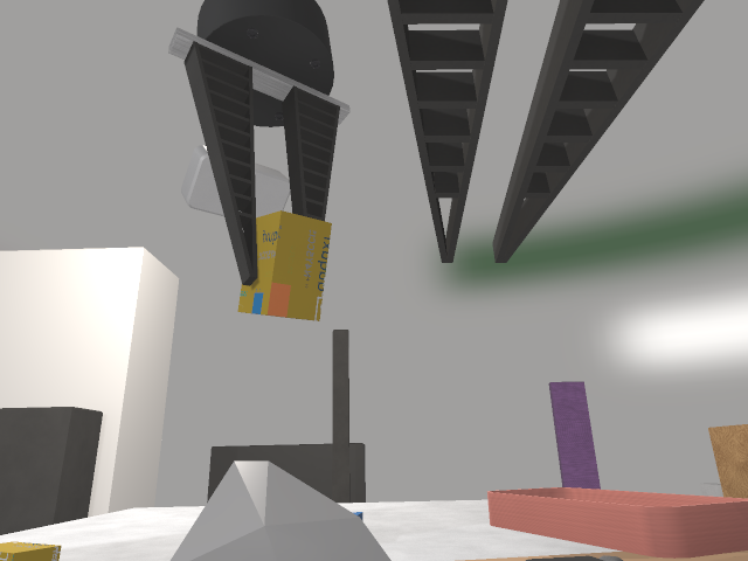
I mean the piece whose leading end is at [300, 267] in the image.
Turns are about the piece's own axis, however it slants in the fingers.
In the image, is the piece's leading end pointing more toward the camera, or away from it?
Toward
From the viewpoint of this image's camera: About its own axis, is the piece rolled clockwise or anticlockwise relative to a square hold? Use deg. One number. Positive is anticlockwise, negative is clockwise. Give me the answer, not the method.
+2
